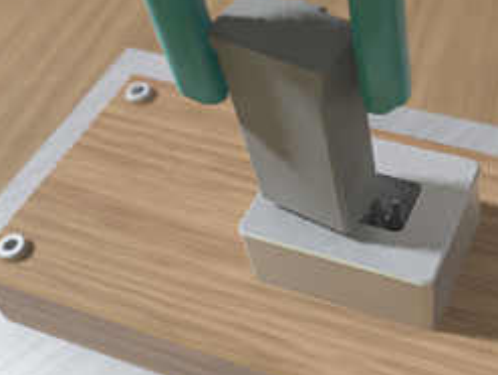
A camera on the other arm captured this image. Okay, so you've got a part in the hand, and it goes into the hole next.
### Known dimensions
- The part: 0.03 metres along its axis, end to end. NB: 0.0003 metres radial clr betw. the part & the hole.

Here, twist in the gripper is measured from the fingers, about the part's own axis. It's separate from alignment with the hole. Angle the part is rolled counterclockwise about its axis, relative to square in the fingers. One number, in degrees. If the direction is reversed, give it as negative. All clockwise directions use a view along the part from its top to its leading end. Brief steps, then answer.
Across its leading end, its midline runs from (276, 176) to (365, 214)
Square in the fingers, that would run from (268, 191) to (372, 199)
So it's rolled about 21° clockwise
Answer: -21
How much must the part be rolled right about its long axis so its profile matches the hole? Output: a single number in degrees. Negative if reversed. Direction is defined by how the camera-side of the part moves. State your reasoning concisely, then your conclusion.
Across its leading end, its midline runs from (276, 176) to (365, 214)
Matched to the hole, that would run from (272, 182) to (369, 207)
So it's rolled about 9° left
Answer: 9
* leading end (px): (320, 195)
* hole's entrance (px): (360, 195)
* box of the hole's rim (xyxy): [297, 159, 424, 233]
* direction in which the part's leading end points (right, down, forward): [0.09, 0.66, 0.74]
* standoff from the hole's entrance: 1.4 mm
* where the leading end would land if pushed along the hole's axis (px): (321, 201)
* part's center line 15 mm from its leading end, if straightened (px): (303, 120)
